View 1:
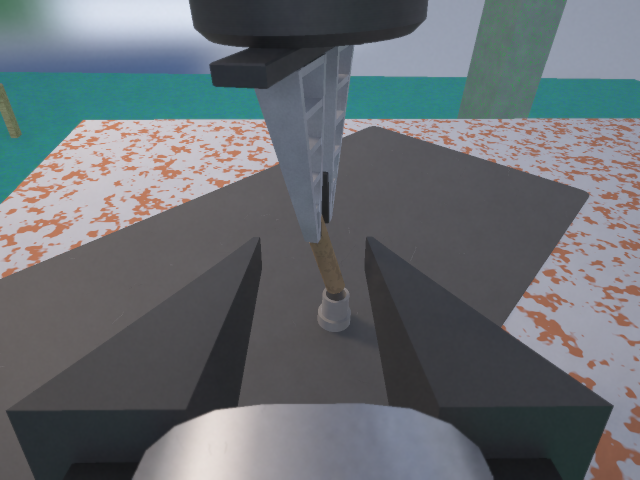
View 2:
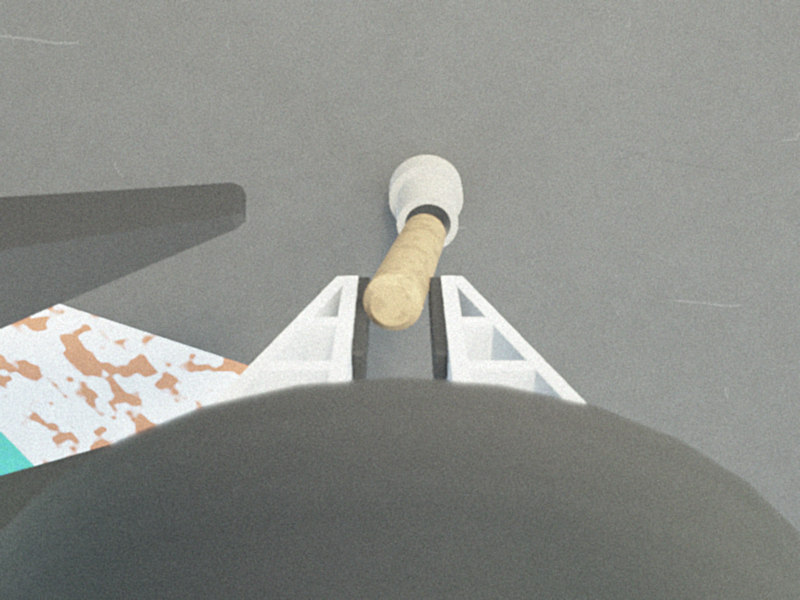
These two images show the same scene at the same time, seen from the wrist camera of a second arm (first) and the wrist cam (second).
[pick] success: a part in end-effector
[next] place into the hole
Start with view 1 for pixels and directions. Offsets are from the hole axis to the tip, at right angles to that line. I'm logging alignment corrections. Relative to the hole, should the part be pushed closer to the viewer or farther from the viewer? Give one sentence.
It should be pushed farther from the viewer.

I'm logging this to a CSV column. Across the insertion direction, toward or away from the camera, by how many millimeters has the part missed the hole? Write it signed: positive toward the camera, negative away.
0.9

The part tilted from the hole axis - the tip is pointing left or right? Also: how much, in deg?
18 degrees right

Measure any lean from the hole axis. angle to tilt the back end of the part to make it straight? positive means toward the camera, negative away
-4°

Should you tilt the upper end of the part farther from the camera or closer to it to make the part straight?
farther
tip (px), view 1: (336, 288)
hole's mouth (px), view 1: (336, 293)
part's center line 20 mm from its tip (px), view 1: (326, 260)
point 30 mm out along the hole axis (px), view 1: (340, 249)
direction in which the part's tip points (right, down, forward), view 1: [0.27, 0.77, 0.58]
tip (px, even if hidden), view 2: (424, 234)
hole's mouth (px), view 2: (427, 224)
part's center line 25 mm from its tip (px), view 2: (412, 259)
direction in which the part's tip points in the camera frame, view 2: [0.13, -0.29, 0.95]
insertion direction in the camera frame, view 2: [0.00, -0.55, 0.83]
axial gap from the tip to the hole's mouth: 4.5 mm
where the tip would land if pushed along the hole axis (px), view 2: (423, 225)
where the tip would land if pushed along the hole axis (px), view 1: (335, 294)
